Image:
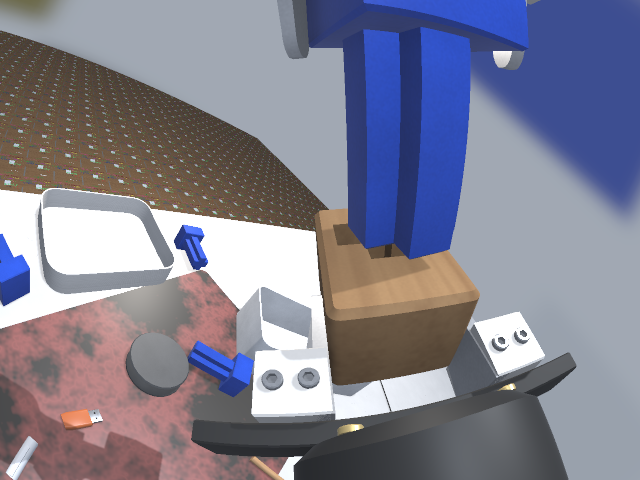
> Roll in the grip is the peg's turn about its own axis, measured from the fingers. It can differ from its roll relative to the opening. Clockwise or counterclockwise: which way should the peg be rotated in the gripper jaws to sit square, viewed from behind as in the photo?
Clockwise
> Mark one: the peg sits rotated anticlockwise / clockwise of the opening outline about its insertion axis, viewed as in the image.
anticlockwise
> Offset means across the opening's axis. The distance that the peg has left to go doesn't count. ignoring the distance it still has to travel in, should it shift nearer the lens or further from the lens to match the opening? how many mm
further from the lens, 6 mm
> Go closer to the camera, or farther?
Farther.
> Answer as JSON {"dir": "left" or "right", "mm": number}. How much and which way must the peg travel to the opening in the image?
{"dir": "left", "mm": 6}
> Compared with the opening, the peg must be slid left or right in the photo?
Left
